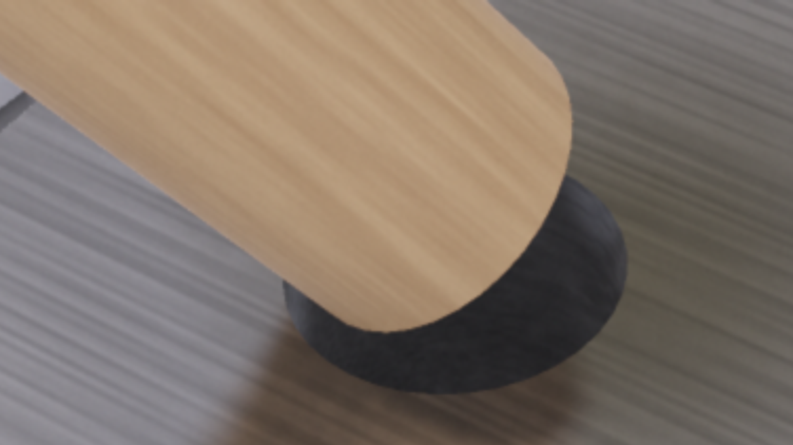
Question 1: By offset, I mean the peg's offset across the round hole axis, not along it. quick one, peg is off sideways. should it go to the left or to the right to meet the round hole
to the right

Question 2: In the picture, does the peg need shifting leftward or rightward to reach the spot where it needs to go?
It needs shifting rightward.

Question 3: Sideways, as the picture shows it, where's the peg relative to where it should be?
Too far left

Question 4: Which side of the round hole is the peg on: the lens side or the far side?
the far side

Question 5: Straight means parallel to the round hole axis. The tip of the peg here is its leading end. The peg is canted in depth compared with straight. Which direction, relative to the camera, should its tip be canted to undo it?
Toward the camera

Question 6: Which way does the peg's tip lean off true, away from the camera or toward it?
Away

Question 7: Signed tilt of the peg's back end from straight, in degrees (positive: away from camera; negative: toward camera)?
-9°

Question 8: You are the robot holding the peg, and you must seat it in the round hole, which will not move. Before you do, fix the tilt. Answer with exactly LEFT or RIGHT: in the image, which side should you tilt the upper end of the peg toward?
RIGHT

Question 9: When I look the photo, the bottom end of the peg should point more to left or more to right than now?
left
